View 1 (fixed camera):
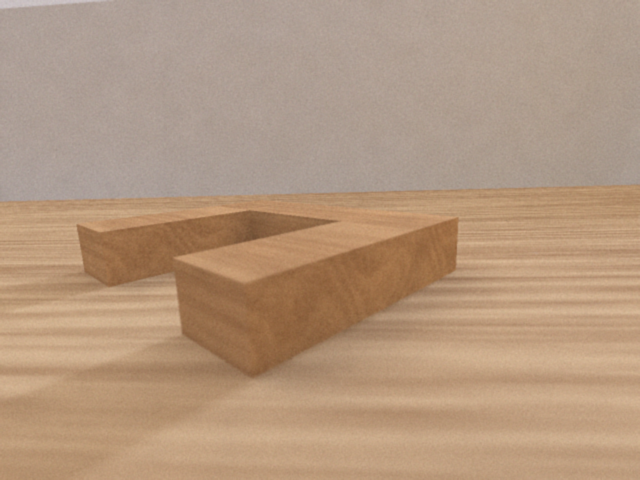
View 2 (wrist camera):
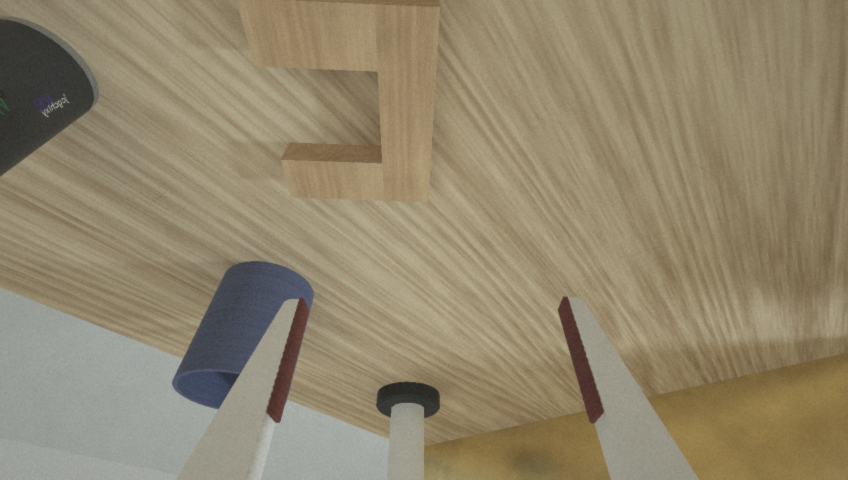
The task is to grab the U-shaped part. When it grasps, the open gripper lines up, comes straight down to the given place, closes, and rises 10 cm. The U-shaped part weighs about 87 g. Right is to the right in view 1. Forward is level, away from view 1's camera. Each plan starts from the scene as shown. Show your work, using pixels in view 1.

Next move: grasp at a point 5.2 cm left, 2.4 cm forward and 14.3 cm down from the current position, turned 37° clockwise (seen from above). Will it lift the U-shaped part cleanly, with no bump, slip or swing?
Open fingertips: [151, 237] and [298, 226]
Their height above the table: 0.5 cm
Way in: clear.
The fingers overlap it by 1.6 cm from their tips.
They meet a corner or a slope.
That's too steep for friction to hold.
Answer: No.

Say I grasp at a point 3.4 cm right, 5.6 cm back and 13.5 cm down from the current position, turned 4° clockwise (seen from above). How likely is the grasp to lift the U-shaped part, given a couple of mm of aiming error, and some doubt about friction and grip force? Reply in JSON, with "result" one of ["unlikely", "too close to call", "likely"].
Open fingertips: [349, 271] and [474, 226]
Their height above the table: 1.3 cm
Way in: a finger hits the U-shaped part at [356, 250].
Answer: {"result": "unlikely"}

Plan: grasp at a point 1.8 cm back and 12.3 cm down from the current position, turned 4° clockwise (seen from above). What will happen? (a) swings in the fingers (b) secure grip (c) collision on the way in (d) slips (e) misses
Open fingertips: [244, 211] and [376, 192]
Their height above the table: 2.5 cm
Way in: clear.
Between the pads: nothing. They close 0.5 cm short of it.
Answer: e

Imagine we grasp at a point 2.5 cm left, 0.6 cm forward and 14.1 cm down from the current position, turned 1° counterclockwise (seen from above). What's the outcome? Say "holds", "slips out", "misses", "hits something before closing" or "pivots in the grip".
Open fingertips: [204, 248] and [323, 220]
Their height above the table: 0.7 cm
Way in: a finger hits the U-shaped part at [200, 218].
Answer: hits something before closing

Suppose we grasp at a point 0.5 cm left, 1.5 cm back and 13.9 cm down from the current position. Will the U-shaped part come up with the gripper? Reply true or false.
Open fingertips: [241, 254] and [362, 222]
Their height above the table: 0.9 cm
Way in: clear.
The fingers overlap it by 1.1 cm from their tips.
Width at the pads: 2.9 cm
Once gripped, the pads press on it head-on.
Weight: about 87 g
Center of mass: [274, 242], 2.5 cm horizontally from the middle of where it's gripped
The pads can hold that.
Answer: true

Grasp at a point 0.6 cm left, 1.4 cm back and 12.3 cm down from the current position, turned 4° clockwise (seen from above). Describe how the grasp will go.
Open fingertips: [230, 210] and [363, 191]
Their height above the table: 2.5 cm
Way in: clear.
Between the pads: nothing. They close 0.5 cm short of it.
Answer: The fingers miss it, and close on air.
